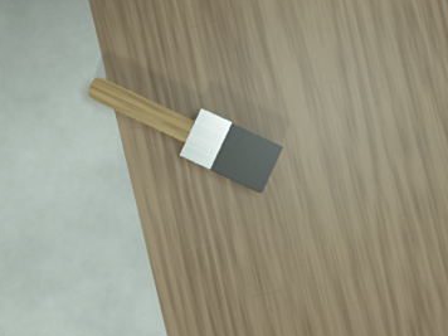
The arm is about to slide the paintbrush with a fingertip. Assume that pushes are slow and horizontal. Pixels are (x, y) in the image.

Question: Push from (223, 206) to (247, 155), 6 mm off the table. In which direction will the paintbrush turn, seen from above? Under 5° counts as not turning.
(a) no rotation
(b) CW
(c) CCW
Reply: c
